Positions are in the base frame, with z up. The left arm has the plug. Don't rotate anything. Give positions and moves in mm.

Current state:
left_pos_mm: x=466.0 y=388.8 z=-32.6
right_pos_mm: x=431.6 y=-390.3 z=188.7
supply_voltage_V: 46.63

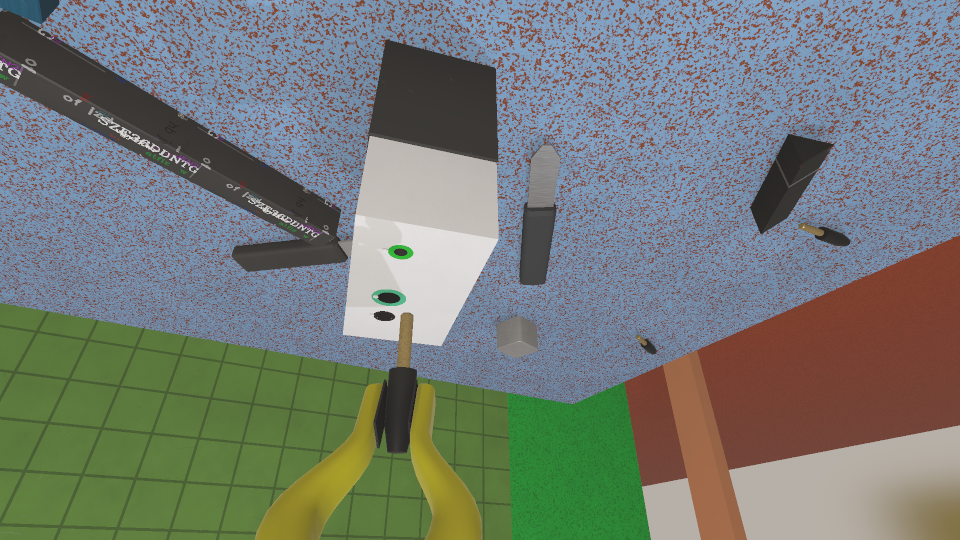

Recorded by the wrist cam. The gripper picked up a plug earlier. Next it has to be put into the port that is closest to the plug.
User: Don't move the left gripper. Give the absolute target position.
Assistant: x=466.0 y=388.8 z=-32.6
